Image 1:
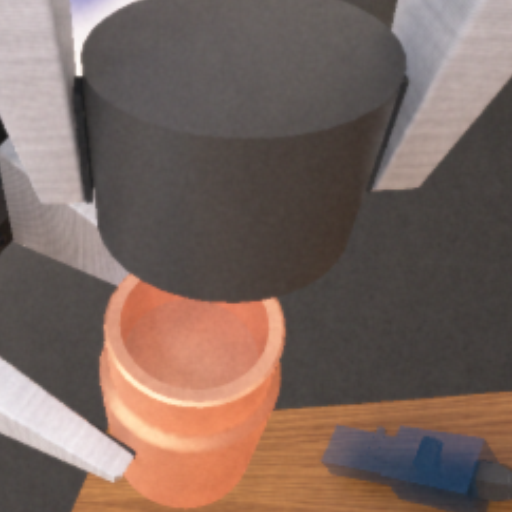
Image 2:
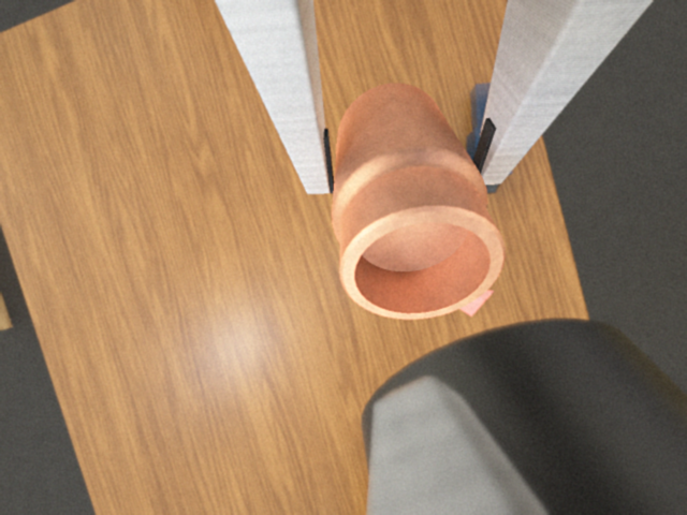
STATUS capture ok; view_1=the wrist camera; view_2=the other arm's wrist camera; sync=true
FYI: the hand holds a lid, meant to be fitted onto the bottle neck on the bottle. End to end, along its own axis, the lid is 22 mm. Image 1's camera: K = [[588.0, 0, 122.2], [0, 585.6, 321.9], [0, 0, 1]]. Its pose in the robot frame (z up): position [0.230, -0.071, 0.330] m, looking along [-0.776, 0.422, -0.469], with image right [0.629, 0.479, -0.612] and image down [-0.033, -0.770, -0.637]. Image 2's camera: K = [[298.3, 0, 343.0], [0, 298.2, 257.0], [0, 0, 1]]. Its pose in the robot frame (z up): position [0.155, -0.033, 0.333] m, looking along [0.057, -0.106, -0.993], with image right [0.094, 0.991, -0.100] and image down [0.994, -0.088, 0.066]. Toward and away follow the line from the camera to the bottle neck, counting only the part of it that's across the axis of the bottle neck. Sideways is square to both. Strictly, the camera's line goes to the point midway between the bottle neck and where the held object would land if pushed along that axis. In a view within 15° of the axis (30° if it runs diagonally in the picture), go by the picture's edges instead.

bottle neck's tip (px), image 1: x=193, y=321
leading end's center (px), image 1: x=220, y=211
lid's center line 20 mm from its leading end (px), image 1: x=236, y=66
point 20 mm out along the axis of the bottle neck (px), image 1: x=201, y=246
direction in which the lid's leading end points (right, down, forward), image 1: [0.04, 0.63, 0.77]
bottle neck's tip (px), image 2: x=420, y=275
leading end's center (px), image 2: x=488, y=400
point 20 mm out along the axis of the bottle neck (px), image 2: x=445, y=385
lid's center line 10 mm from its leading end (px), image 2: x=536, y=498
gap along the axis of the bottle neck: 22.0 mm
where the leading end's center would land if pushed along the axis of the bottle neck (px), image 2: x=447, y=274
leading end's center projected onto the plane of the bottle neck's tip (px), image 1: x=208, y=299

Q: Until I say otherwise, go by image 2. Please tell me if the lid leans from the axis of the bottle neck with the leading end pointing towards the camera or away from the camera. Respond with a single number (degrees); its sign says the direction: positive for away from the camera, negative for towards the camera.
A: +2.0

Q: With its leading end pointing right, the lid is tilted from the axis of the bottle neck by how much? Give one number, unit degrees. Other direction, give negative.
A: -8.9

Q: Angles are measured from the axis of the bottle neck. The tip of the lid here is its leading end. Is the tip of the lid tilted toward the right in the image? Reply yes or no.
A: no
